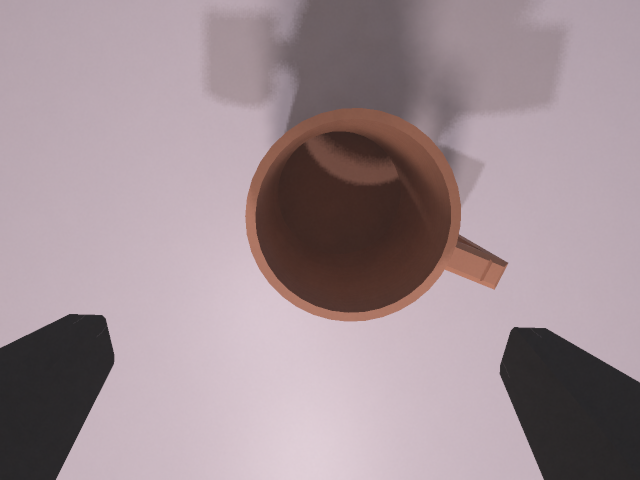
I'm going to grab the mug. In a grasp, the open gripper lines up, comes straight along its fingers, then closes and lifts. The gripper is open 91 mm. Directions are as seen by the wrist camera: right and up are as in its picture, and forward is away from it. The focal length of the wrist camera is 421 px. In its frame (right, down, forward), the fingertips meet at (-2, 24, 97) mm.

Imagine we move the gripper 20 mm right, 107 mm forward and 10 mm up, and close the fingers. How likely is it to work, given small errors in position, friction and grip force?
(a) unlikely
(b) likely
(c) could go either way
a

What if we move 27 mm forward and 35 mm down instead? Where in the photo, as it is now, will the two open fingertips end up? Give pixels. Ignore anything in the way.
(156, 435) and (464, 443)

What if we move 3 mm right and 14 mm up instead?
(122, 275) and (517, 287)

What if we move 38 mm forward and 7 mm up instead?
(170, 289) and (453, 297)

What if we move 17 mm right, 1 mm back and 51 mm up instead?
(184, 114) and (582, 129)

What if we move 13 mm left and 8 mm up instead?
(52, 304) and (448, 315)

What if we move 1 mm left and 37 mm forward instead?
(164, 310) and (450, 318)

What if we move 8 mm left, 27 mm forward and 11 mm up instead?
(130, 279) and (438, 288)
